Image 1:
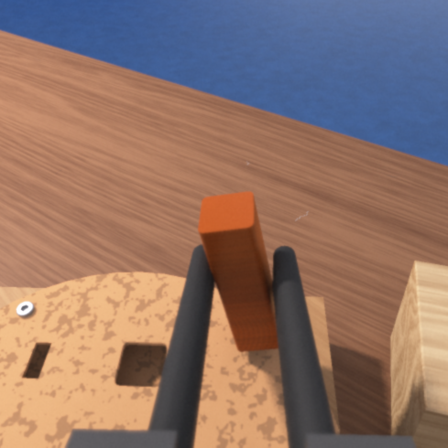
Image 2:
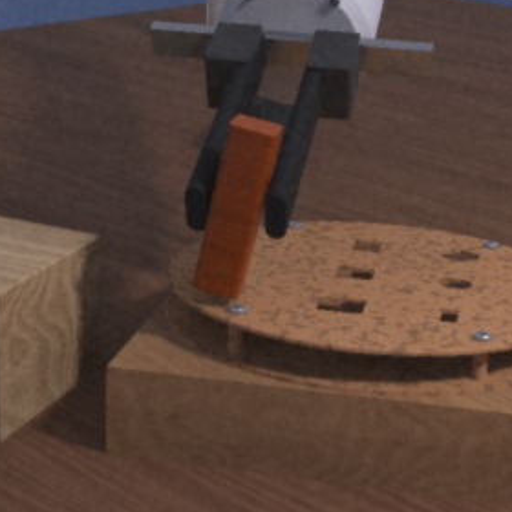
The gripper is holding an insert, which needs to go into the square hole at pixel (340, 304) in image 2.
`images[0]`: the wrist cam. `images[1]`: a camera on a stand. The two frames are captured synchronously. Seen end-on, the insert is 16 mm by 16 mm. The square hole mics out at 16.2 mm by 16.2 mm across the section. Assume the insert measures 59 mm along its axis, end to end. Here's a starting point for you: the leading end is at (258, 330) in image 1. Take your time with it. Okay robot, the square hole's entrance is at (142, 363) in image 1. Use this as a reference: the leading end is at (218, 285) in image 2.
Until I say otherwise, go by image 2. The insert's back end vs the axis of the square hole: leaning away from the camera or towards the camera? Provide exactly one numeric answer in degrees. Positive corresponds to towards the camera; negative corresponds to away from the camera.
4
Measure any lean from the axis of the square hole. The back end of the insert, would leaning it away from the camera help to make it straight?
Yes
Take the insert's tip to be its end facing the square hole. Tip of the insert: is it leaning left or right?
Left.
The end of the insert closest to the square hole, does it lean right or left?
It leans left.
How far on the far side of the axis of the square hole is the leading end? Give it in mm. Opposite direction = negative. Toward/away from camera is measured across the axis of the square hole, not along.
-4.2
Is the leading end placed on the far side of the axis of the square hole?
No
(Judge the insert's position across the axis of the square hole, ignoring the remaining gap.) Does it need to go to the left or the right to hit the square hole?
right
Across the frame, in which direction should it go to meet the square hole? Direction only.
right
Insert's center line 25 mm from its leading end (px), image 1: (246, 286)
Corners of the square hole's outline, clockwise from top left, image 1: (124, 342), (168, 343), (160, 386), (113, 385)
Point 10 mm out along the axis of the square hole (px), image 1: (138, 348)
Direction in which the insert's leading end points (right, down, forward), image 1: [0.19, 0.79, 0.58]
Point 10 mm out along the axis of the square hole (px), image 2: (342, 276)
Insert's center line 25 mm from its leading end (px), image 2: (234, 219)
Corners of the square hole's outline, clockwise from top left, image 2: (321, 294), (366, 299), (361, 314), (314, 308)
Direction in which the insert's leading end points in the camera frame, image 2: [-0.24, 0.92, 0.30]
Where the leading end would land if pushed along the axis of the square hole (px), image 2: (217, 301)
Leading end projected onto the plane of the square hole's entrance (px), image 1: (258, 339)
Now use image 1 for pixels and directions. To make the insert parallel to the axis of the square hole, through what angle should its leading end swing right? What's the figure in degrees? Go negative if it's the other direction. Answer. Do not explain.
-10
